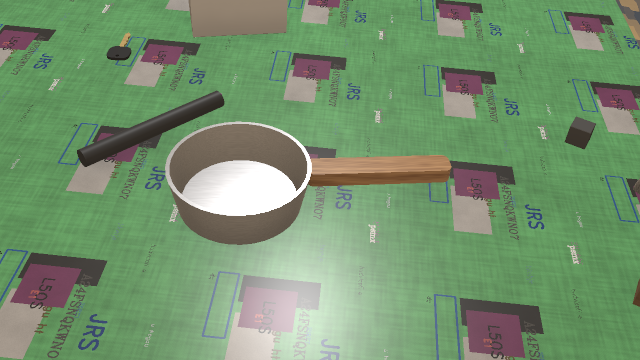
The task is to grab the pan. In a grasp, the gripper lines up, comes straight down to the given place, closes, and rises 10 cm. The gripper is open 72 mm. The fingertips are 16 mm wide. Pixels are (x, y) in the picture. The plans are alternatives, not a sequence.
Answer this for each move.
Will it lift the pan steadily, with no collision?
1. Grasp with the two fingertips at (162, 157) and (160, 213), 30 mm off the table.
No.
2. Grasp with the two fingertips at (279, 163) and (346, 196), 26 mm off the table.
No.
